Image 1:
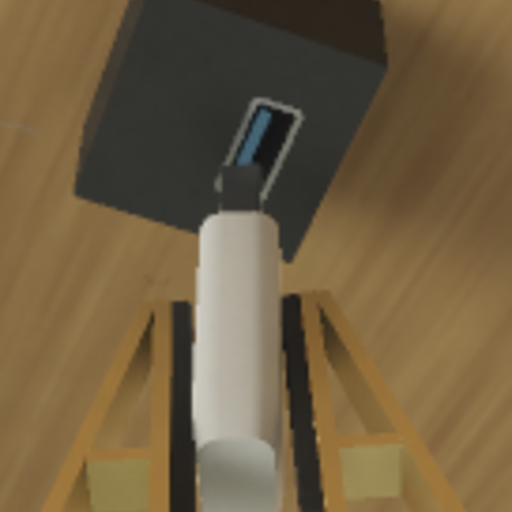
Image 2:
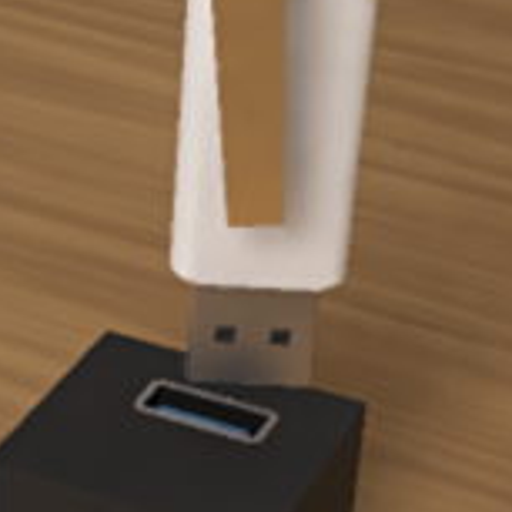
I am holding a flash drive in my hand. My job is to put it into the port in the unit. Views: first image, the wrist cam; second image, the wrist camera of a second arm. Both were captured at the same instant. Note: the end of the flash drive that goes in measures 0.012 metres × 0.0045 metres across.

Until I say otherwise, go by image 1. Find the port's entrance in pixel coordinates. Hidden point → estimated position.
(258, 151)
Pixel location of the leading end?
(243, 207)
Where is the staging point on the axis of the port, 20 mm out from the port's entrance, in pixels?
(258, 254)
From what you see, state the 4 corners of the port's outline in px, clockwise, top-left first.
(258, 101), (298, 114), (259, 199), (220, 186)
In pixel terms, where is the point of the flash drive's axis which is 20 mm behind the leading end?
(241, 317)
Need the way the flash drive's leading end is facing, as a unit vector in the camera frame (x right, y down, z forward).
[0.00, -0.66, 0.75]
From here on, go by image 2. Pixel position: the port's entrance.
(205, 410)
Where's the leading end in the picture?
(247, 373)
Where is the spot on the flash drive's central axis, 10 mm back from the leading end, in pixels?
(255, 285)
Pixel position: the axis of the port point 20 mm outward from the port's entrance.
(219, 236)
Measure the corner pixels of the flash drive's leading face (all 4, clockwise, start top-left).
(186, 358), (307, 364), (309, 389), (186, 382)
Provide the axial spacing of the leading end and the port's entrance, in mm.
5.9
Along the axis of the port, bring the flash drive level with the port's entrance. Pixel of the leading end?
(242, 423)
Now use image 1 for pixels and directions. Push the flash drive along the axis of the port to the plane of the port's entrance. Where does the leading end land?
(243, 178)
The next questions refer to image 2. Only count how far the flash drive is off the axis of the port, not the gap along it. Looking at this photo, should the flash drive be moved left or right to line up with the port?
It should be moved left.
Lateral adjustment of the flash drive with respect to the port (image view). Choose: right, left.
Left
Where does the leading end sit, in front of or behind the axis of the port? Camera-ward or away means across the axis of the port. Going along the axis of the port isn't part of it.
In front
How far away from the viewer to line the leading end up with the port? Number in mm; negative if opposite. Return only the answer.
1.7
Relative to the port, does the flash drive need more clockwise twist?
Yes.
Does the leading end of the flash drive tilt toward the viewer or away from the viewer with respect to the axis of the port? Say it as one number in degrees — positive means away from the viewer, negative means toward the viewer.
0
